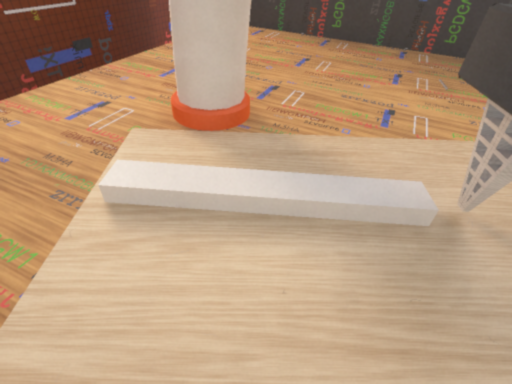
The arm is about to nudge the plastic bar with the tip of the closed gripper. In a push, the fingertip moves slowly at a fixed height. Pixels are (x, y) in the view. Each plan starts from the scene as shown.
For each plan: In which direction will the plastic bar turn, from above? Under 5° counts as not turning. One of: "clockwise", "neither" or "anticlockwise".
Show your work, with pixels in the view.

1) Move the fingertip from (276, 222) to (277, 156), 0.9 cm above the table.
Center of mass: (266, 191)
Looking along the push, its line passes 0.8 cm right of the center of mass.
Pushing on the right turns it counterclockwise.
Answer: anticlockwise

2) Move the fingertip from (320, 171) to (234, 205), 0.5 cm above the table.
Center of mass: (266, 191)
Looking along the push, its line passes 0.2 cm right of the center of mass.
That leaves almost no lever to turn it.
Answer: neither

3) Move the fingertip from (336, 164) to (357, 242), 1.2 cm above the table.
Center of mass: (266, 191)
Looking along the push, its line passes 5.9 cm left of the center of mass.
Pushing on the left turns it clockwise.
Answer: clockwise

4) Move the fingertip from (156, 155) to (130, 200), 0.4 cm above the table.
Center of mass: (266, 191)
Looking along the push, its line passes 10.1 cm right of the center of mass.
Pushing on the right turns it counterclockwise.
Answer: anticlockwise

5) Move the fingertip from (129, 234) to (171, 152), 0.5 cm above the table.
Center of mass: (266, 191)
Looking along the push, its line passes 8.8 cm left of the center of mass.
Pushing on the left turns it clockwise.
Answer: clockwise

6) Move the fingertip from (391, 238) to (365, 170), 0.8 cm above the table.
Center of mass: (266, 191)
Looking along the push, its line passes 8.5 cm right of the center of mass.
Pushing on the right turns it counterclockwise.
Answer: anticlockwise

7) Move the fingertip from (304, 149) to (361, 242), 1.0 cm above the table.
Center of mass: (266, 191)
Looking along the push, its line passes 4.8 cm left of the center of mass.
Pushing on the left turns it clockwise.
Answer: clockwise
